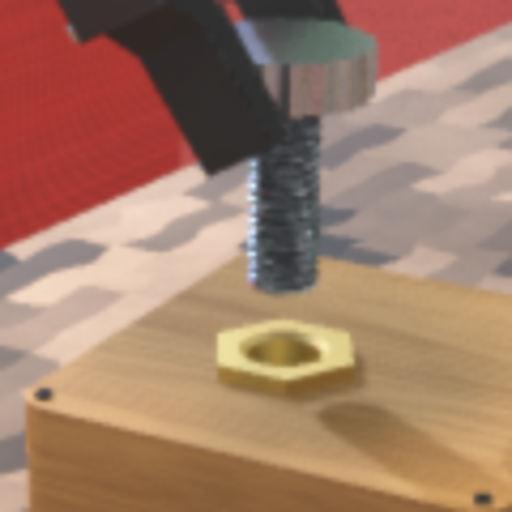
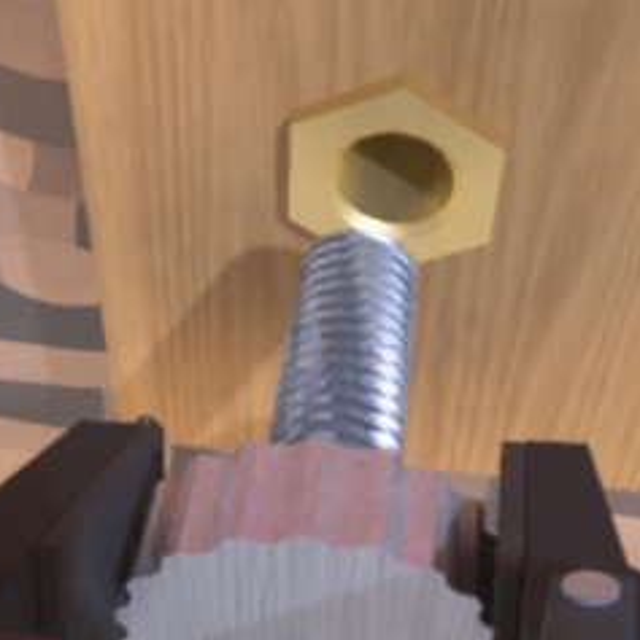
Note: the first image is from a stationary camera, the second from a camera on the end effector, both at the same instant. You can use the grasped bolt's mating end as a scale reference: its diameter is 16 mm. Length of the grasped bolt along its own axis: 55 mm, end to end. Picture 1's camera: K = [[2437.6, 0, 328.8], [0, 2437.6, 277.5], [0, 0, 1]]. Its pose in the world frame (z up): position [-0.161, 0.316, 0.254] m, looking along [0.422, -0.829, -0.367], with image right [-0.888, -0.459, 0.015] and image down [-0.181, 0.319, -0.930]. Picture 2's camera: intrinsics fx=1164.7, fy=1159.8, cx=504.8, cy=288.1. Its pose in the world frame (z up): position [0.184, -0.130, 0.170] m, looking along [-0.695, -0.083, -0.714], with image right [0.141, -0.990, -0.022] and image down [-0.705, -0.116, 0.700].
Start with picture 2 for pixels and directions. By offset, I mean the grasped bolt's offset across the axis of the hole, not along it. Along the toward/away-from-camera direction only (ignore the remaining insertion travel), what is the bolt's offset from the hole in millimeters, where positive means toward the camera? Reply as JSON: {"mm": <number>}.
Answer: {"mm": -1}
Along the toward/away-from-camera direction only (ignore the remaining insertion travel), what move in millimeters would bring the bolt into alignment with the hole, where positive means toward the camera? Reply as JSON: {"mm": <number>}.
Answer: {"mm": 1}
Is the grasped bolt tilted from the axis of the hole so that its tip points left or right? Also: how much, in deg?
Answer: Left, 0.9°
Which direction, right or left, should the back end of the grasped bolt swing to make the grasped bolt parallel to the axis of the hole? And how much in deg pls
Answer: Left, 0.9°
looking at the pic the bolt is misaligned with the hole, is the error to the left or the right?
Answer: to the left
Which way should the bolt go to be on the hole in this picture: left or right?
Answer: right
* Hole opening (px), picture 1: (284, 348)
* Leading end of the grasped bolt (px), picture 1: (283, 284)
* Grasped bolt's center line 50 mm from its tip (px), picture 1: (286, 64)
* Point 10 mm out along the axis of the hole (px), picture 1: (284, 307)
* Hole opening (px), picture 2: (393, 186)
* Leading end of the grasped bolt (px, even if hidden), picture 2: (359, 269)
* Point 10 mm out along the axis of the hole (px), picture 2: (387, 232)
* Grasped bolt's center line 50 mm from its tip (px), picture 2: (314, 595)
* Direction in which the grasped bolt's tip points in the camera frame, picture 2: [0.01, -0.70, 0.71]
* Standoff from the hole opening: 17 mm
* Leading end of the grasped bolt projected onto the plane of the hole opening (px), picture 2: (372, 190)
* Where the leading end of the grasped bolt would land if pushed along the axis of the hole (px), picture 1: (282, 354)
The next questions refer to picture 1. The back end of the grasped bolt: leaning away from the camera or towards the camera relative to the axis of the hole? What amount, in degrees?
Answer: Away, 0.9°
